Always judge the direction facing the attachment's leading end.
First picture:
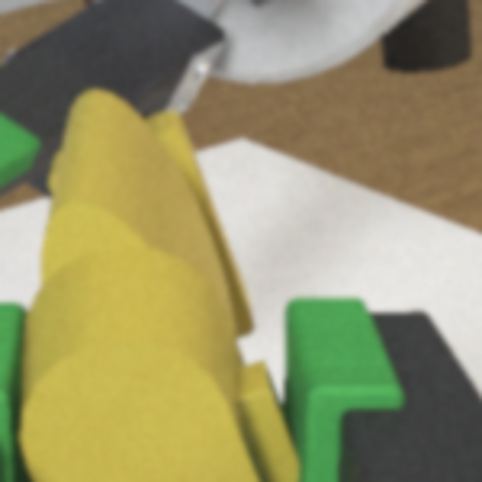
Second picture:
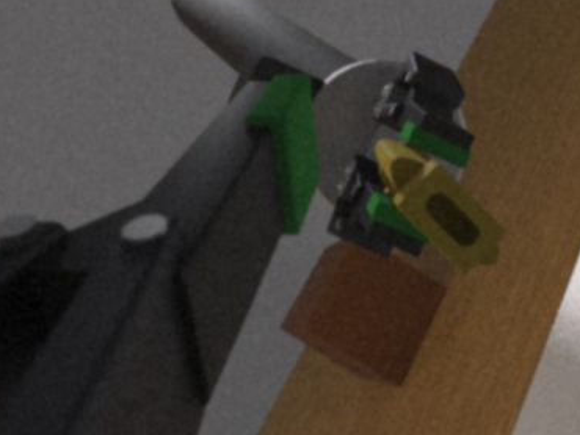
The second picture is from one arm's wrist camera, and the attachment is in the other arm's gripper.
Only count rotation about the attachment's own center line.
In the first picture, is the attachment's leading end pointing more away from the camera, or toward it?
away
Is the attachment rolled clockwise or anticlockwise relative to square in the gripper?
clockwise
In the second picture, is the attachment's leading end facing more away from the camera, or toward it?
toward
